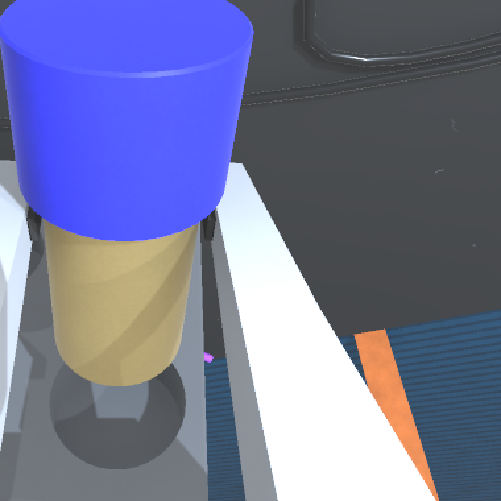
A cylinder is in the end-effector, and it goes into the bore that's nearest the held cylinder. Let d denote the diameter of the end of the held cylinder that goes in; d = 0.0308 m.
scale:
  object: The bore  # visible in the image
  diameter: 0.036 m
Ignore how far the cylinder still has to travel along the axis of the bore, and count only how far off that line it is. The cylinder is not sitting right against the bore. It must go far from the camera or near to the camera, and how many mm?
Near to the camera, by 6.3 mm.
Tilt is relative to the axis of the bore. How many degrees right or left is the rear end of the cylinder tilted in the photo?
1.8° right.
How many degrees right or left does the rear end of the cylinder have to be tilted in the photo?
1.8° left.
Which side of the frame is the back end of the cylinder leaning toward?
Right
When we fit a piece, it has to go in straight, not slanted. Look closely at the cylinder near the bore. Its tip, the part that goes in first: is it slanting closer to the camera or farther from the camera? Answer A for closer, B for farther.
A
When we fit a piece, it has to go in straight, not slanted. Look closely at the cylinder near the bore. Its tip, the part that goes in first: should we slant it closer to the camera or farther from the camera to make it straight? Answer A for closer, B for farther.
B
